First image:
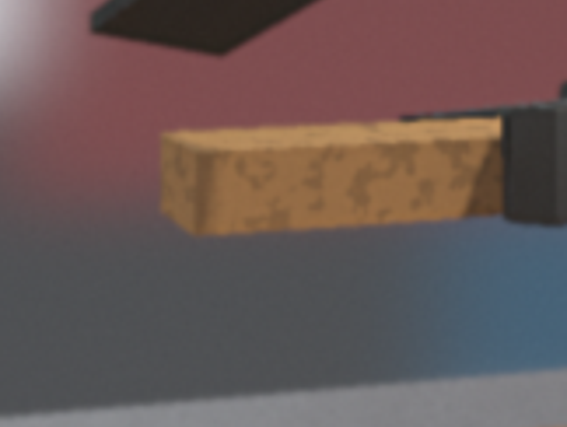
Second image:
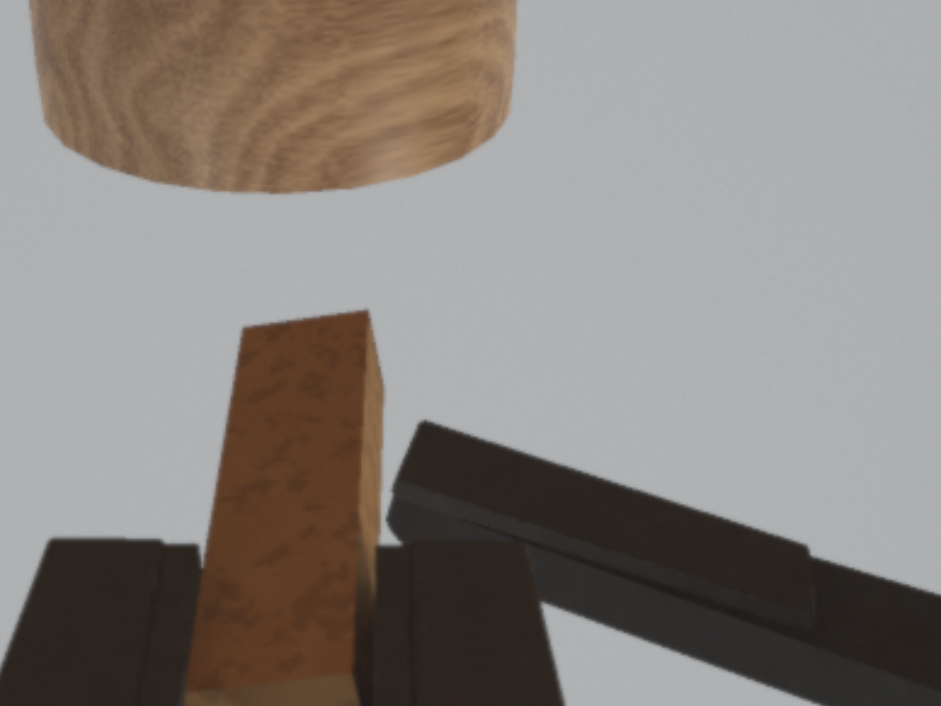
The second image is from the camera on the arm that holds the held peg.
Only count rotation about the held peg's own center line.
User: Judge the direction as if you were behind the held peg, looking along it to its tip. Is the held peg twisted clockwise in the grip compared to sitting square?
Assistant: No

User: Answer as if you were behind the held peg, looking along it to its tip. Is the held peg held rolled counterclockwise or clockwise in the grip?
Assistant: Counterclockwise
